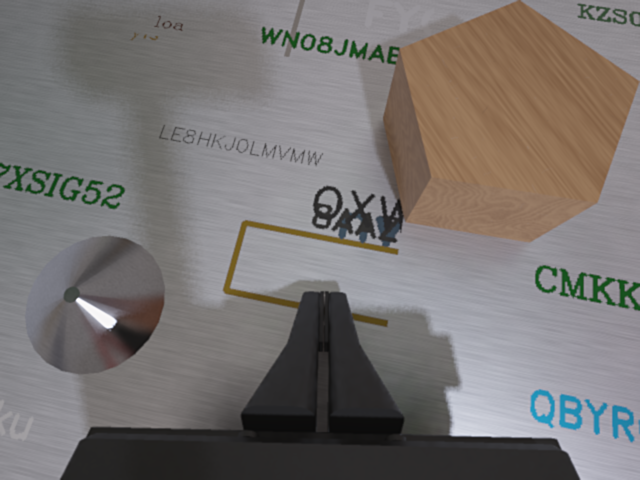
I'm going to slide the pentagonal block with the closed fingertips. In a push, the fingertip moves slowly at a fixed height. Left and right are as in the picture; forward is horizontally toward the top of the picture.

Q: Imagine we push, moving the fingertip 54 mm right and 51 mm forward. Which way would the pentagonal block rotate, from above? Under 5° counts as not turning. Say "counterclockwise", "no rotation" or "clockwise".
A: no rotation

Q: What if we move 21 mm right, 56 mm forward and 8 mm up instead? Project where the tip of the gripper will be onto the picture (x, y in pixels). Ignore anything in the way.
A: [377, 152]
